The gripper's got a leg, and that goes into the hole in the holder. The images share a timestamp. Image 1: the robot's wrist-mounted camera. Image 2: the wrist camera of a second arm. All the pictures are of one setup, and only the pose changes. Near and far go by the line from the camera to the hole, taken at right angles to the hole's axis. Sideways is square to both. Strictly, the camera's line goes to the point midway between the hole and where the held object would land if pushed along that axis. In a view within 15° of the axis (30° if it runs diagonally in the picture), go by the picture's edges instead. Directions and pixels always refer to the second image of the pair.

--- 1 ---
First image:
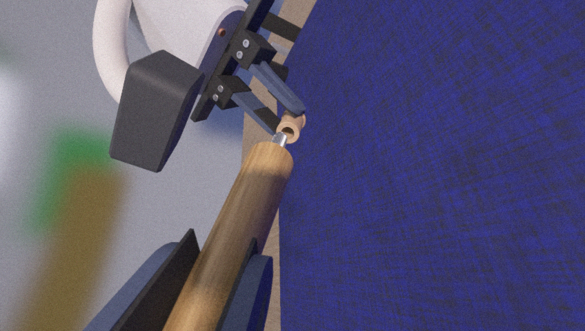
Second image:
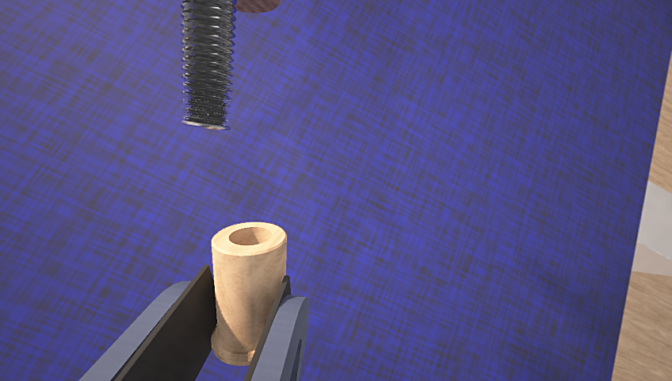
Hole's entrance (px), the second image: (250, 235)
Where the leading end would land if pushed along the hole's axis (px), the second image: (214, 241)

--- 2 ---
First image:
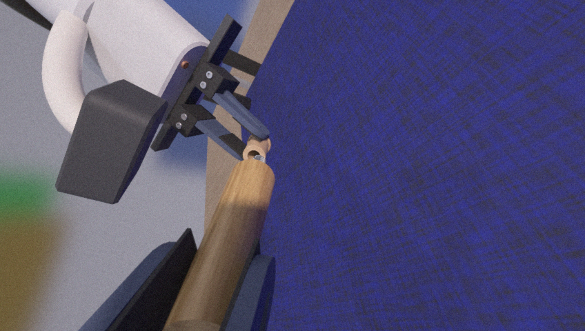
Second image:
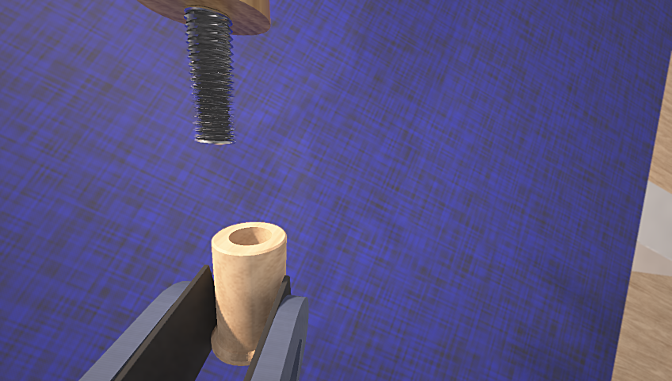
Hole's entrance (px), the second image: (250, 235)
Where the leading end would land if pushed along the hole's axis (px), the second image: (221, 228)
